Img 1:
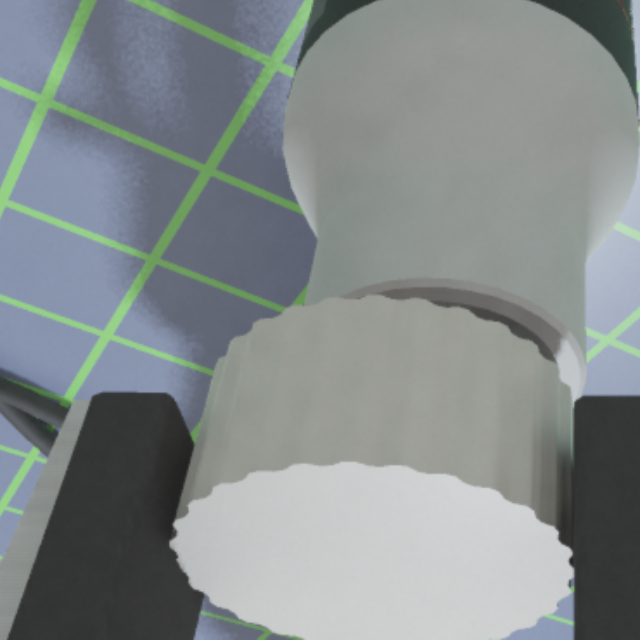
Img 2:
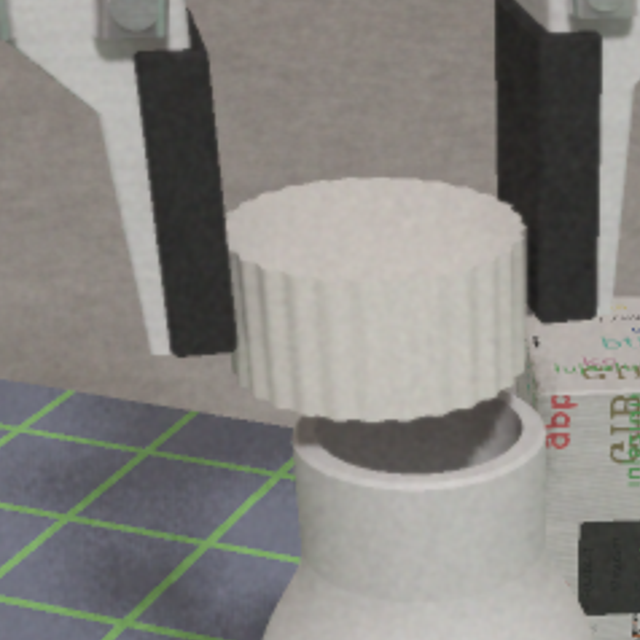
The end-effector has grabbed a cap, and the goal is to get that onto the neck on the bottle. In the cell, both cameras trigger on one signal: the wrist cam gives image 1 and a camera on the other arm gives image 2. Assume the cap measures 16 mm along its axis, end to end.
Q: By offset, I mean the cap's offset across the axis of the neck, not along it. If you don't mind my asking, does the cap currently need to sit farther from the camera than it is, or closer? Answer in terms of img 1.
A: farther
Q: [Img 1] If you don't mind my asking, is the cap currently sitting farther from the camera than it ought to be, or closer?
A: closer
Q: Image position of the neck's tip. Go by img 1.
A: (440, 376)
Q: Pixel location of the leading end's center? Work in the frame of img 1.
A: (394, 410)
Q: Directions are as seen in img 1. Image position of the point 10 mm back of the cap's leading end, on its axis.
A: (382, 506)
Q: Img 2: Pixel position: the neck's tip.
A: (419, 426)
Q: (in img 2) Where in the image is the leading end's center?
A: (380, 358)
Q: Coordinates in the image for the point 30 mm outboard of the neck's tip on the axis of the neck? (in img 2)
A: (408, 172)
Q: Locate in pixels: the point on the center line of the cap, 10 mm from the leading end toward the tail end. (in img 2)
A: (375, 275)
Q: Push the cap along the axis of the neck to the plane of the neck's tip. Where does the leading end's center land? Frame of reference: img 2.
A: (383, 413)
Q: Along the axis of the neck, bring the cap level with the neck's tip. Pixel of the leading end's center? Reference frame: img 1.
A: (402, 349)
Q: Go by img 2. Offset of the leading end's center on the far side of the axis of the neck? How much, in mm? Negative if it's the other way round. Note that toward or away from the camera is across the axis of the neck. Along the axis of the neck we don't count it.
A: 3.8
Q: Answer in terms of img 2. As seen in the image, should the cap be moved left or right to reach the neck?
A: Right
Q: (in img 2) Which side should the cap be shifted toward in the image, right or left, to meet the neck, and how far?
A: Right, 4.1 mm
